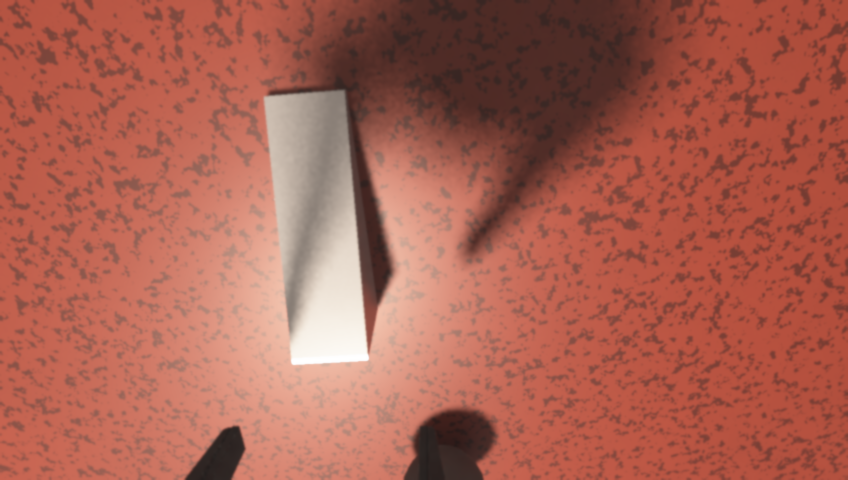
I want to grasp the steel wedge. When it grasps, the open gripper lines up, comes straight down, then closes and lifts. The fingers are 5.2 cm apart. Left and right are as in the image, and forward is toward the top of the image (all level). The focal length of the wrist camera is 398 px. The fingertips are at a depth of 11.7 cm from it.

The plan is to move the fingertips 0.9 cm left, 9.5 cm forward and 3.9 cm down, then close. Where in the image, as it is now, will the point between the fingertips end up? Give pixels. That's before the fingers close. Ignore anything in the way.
(296, 85)

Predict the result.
The fingers miss it, and close on air.

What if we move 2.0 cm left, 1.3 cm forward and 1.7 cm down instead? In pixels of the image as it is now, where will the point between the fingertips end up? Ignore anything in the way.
(278, 362)
